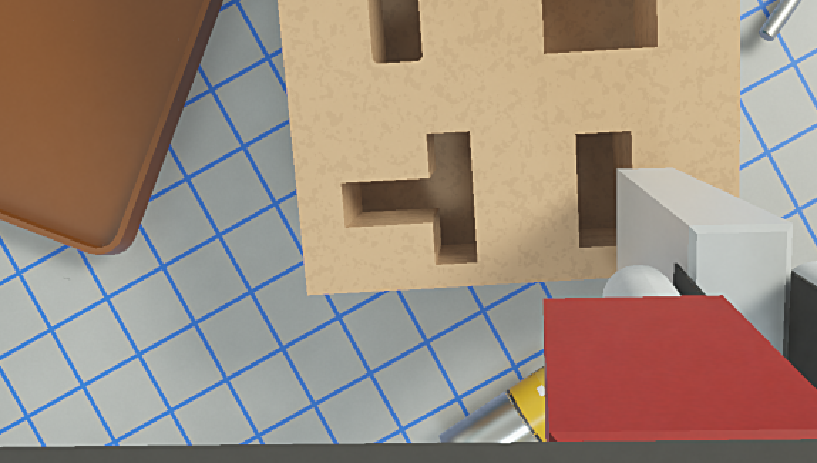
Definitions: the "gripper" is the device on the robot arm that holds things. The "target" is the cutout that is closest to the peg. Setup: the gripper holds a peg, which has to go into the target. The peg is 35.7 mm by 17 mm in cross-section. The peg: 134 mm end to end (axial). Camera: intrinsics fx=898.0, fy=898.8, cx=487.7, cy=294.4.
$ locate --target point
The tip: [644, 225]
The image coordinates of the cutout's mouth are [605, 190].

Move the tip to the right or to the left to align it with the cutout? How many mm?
Left, 11 mm

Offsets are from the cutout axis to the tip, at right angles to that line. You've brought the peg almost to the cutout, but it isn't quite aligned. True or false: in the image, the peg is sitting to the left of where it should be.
False

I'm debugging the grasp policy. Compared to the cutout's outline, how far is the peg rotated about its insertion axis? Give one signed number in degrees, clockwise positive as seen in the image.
2°

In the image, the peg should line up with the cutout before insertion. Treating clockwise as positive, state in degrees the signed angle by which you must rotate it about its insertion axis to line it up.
-2°

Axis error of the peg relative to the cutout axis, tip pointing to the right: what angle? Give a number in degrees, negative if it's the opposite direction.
3

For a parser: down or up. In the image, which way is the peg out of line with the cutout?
down

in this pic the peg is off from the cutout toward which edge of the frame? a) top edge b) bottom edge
b

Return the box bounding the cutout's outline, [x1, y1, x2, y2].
[575, 130, 634, 248]

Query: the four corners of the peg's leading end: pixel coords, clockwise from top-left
[620, 172], [668, 171], [666, 277], [620, 277]

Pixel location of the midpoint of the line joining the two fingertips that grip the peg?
[724, 314]

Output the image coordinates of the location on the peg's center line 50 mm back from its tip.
[667, 250]

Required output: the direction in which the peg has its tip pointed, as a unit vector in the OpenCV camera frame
[0.05, -0.21, 0.98]

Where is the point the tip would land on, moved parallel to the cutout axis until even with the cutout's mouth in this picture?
[639, 222]

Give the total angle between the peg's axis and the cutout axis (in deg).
3 degrees
